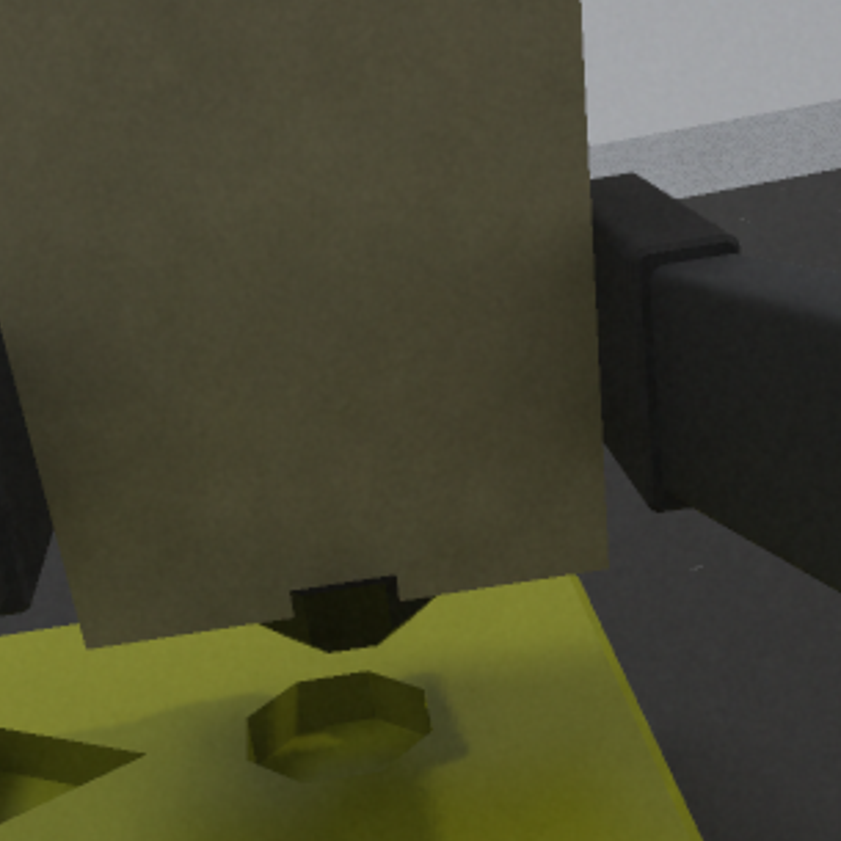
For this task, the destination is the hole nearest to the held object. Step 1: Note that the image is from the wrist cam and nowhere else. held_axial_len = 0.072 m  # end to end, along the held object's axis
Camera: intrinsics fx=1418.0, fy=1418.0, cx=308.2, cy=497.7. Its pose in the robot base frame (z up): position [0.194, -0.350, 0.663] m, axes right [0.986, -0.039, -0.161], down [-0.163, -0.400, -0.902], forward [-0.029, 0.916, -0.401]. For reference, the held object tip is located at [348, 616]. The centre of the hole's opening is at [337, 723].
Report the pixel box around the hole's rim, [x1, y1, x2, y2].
[246, 672, 431, 781]
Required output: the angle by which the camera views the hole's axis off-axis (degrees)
57°
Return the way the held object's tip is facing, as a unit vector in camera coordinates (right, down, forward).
[0.14, 0.87, 0.47]
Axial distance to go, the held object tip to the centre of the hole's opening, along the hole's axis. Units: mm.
10.6 mm
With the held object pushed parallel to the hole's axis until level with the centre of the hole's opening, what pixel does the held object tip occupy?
[363, 704]
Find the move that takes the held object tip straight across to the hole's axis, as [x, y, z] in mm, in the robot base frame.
[-2.9, -2.9, 0.0]
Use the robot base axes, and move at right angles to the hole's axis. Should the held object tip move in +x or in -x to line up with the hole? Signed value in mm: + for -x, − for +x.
+2.9
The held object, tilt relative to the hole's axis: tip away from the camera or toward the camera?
away
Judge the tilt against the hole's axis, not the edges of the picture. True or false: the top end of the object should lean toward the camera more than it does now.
False
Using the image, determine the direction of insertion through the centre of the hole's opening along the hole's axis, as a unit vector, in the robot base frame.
[0.00, 0.00, -1.00]
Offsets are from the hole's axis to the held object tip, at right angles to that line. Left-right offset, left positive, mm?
-3.0 mm
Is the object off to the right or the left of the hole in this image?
The right
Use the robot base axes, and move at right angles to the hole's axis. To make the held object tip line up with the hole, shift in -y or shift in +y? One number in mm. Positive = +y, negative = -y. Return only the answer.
-2.9
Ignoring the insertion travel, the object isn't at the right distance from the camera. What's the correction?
Bring it closer to the camera.
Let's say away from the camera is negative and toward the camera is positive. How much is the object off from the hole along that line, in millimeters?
-2.8 mm
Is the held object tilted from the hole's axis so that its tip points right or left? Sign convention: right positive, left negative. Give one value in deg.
-1
